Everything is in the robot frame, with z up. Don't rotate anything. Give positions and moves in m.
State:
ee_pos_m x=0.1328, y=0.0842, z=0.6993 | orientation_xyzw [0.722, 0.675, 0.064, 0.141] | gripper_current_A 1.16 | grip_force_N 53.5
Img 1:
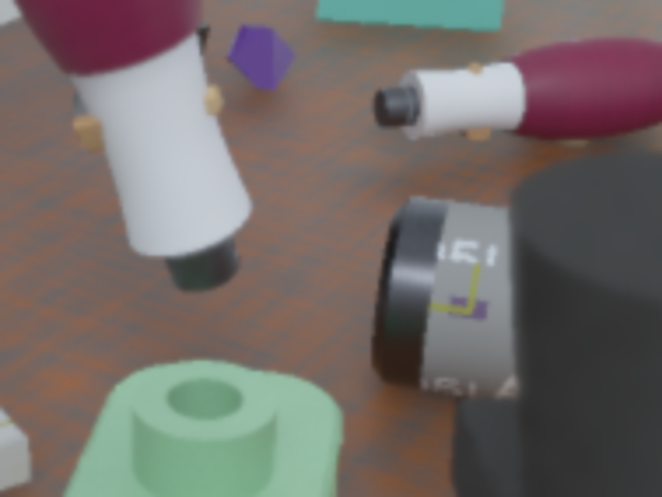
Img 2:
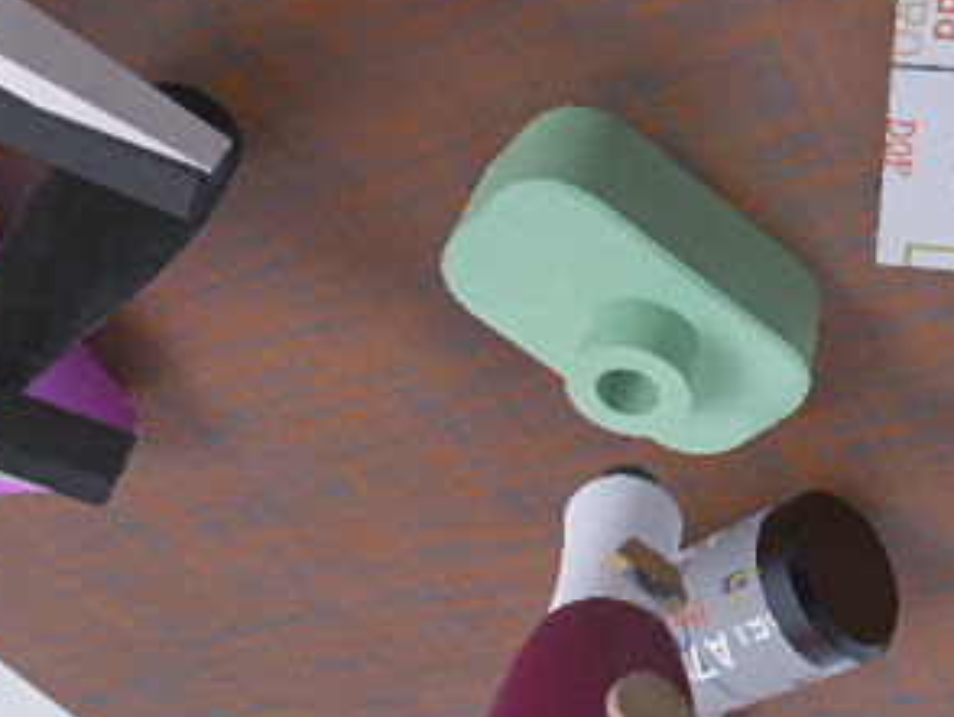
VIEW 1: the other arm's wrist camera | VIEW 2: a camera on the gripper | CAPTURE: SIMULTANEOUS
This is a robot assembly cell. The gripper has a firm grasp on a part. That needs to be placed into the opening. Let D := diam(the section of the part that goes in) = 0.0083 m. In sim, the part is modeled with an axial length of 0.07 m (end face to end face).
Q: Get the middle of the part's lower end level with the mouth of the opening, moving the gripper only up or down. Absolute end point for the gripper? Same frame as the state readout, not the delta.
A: x=0.1328, y=0.0842, z=0.6844
